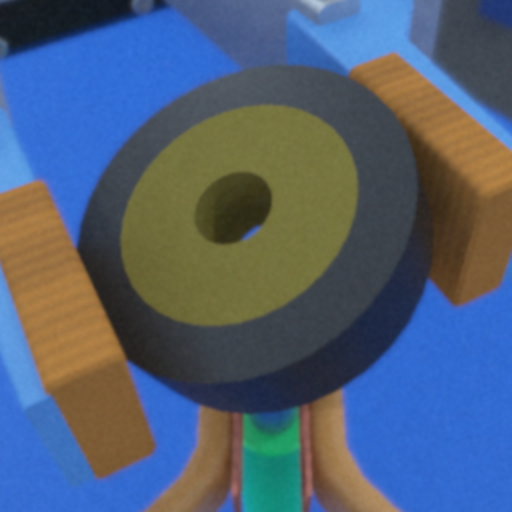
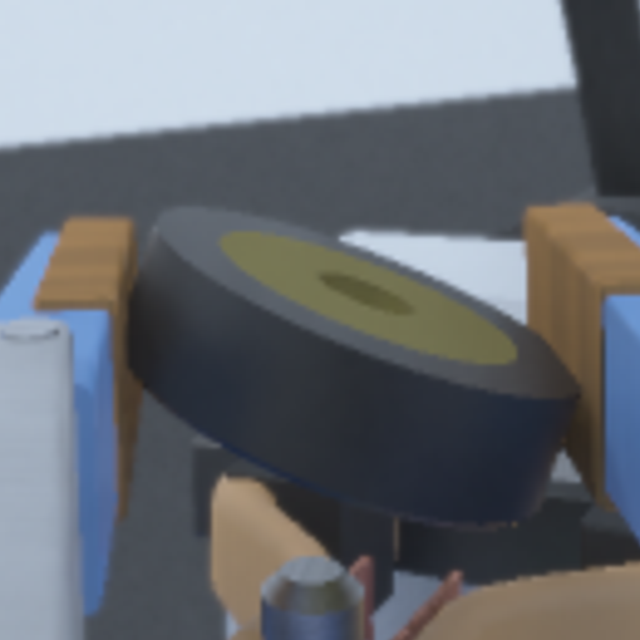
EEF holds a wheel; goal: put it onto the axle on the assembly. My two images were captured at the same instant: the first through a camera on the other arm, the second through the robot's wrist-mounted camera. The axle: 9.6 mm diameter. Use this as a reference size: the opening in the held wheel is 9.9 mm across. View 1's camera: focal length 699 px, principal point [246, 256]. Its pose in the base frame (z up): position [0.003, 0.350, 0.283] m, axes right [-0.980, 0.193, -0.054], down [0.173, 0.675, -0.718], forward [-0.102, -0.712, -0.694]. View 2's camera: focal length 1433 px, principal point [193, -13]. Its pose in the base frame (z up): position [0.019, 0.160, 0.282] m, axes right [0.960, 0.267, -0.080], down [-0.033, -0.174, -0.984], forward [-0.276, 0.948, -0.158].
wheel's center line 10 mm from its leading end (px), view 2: [358, 316]
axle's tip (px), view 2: [311, 569]

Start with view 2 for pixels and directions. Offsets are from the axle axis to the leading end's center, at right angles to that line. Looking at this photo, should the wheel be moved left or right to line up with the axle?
It should be moved left.
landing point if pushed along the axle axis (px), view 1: [270, 312]
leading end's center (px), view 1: [268, 255]
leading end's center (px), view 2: [323, 413]

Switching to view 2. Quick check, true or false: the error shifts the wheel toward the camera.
False

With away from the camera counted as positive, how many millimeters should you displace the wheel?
-4.0 mm
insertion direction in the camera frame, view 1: [0.04, 0.62, 0.78]
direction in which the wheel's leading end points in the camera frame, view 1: [0.37, 0.46, 0.81]

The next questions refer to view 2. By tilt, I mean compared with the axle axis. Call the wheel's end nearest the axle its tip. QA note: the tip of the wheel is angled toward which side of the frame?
Left

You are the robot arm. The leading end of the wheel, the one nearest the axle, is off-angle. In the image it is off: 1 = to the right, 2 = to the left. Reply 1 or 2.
2
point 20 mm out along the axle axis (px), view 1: [265, 196]
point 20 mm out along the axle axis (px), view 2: [305, 357]
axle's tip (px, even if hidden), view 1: [268, 288]
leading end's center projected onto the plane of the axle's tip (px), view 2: [327, 550]
